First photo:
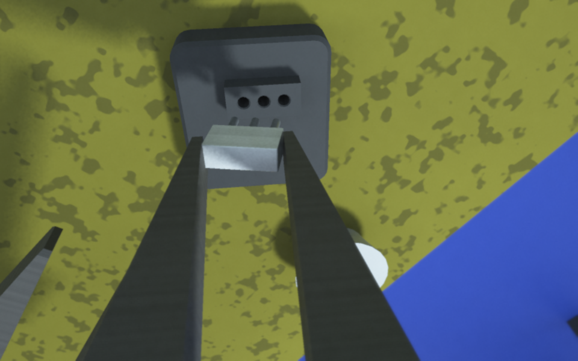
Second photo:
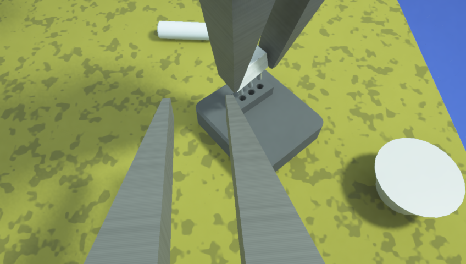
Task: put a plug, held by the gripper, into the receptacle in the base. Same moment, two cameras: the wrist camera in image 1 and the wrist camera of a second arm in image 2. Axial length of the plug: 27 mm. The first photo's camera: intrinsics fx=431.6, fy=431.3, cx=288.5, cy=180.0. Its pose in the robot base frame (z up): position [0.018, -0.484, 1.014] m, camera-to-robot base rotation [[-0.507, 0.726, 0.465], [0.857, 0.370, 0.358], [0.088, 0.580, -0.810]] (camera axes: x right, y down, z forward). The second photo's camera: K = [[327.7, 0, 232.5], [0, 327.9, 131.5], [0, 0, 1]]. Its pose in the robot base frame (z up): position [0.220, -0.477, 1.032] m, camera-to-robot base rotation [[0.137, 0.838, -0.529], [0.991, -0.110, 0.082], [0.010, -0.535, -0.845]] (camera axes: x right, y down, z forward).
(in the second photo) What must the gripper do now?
Tilt the plug's back end 9 deg to the right and 9 deg away from the viewer, pivoting on its leading end. Move the plug 1 mm to the right and 4 mm away from the viewer. Then push it straight in.
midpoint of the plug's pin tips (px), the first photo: (255, 121)
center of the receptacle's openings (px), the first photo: (263, 101)
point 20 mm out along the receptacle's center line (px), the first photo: (265, 125)
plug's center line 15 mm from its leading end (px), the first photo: (247, 141)
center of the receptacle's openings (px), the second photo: (251, 91)
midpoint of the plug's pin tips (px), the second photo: (250, 85)
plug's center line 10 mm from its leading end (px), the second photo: (248, 77)
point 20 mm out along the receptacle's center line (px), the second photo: (252, 71)
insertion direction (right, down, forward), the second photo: [-0.01, 0.54, 0.84]
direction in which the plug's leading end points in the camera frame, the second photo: [0.16, 0.41, 0.90]
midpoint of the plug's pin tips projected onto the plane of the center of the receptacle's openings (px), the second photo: (249, 96)
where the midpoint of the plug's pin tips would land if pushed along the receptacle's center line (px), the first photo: (254, 108)
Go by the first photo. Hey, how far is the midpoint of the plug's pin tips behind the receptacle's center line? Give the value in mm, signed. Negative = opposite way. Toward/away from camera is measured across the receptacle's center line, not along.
3
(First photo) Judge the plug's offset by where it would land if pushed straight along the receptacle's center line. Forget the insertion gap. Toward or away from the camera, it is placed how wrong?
Too far away from the camera
